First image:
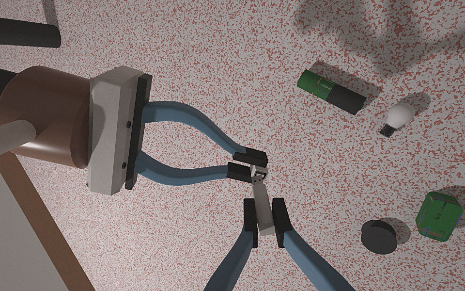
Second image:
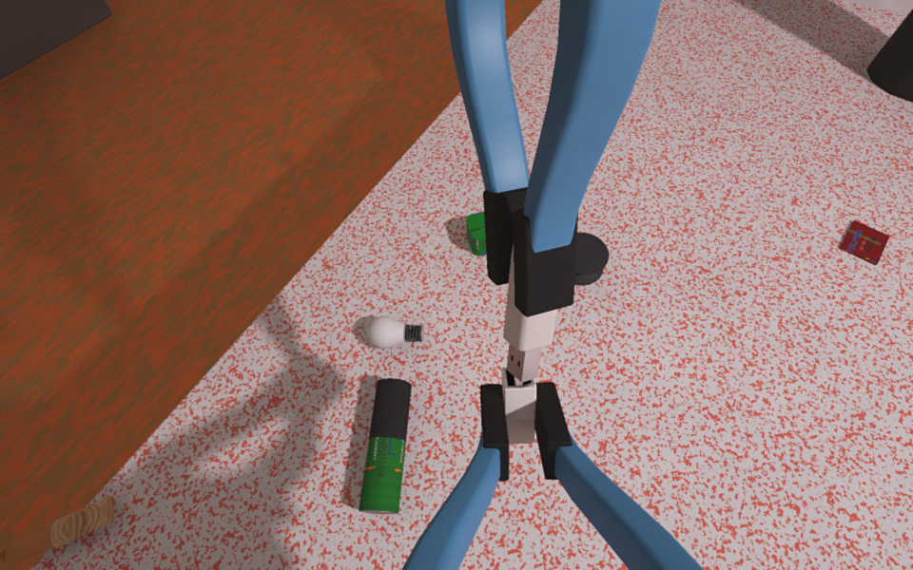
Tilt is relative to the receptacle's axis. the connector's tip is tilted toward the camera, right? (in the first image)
yes
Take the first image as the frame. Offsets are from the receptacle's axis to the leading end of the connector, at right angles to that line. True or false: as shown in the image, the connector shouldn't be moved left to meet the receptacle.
True
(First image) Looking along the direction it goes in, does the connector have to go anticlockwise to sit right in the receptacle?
No
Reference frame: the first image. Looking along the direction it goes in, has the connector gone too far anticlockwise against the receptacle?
Yes
